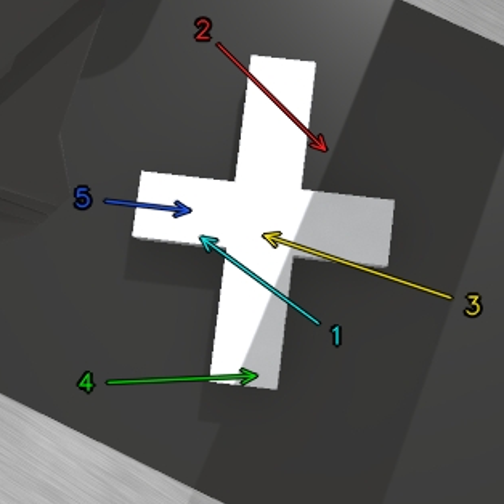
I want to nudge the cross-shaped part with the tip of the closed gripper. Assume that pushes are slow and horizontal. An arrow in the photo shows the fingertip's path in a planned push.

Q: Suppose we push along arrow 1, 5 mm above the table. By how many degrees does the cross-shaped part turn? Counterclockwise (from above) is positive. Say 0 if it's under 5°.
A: -38
